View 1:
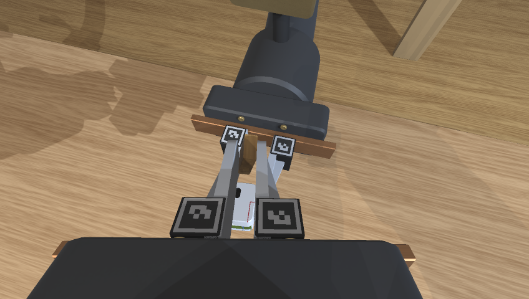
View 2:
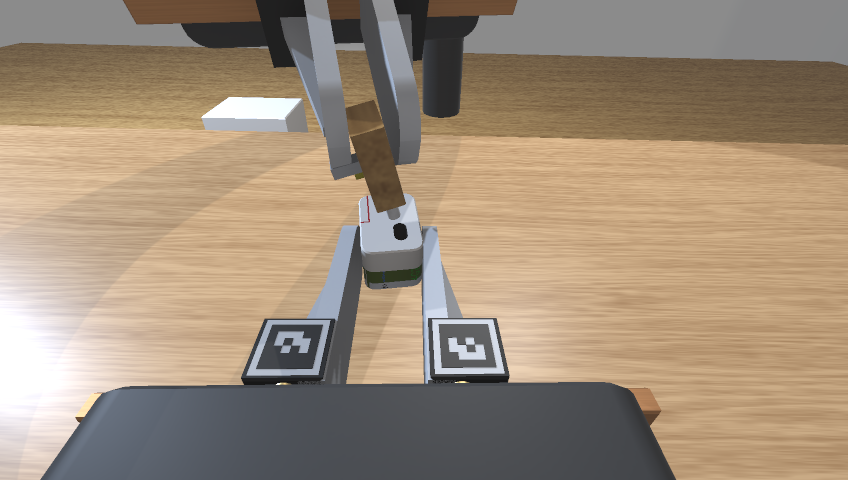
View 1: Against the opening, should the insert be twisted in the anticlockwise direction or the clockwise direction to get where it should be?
clockwise
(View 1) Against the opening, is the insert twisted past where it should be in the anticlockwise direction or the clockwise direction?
anticlockwise
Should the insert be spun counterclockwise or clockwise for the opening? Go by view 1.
Clockwise
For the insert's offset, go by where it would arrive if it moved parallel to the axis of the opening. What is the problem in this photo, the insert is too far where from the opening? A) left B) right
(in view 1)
B
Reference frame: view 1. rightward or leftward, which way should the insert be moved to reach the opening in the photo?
leftward
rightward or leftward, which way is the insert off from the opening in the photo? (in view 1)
rightward
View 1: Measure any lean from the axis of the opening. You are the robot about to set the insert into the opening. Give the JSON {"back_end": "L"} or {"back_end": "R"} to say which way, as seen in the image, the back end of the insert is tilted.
{"back_end": "R"}
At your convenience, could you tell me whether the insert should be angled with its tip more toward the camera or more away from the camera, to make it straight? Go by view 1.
Toward
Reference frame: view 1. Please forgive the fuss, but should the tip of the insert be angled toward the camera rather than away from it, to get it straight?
Yes
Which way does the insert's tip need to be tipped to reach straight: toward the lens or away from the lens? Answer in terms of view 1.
Toward the lens, by 8°.
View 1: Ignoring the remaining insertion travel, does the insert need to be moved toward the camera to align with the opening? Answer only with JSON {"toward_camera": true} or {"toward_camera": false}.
{"toward_camera": true}
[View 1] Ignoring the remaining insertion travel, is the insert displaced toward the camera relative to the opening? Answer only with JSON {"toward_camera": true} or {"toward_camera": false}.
{"toward_camera": false}
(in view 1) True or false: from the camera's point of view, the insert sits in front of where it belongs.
False
